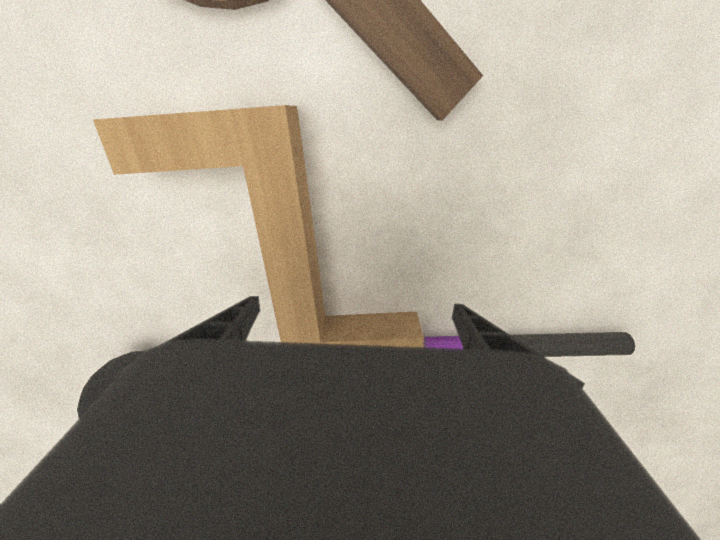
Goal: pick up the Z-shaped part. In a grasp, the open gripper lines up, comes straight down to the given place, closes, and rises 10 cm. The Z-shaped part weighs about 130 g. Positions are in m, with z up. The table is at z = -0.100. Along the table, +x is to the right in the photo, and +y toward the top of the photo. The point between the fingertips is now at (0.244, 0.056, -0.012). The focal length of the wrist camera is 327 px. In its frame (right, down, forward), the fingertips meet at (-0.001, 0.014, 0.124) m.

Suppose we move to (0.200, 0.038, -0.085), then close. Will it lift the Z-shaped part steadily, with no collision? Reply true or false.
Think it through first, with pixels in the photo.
Open fingertips: (225, 263) and (345, 268)
Their height above the table: 0.015 m
Way in: clear.
The fingers overlap it by 0.015 m from their tips.
Width at the pads: 0.025 m
Once gripped, the pads press on it about 5° from head-on.
Weight: about 130 g
Center of mass: (291, 254), 0.008 m horizontally from the middle of where it's gripped
The pads can hold that.
Answer: true
